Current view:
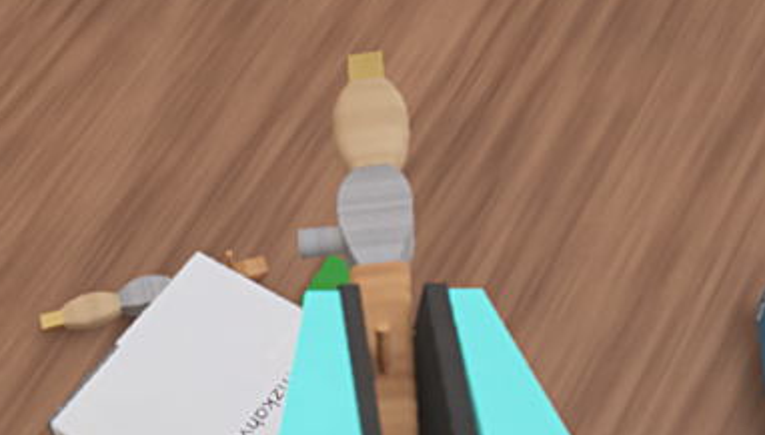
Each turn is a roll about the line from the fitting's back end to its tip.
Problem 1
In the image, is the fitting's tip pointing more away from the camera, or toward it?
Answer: Away

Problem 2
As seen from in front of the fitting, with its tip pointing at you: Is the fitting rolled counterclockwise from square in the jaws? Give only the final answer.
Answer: No
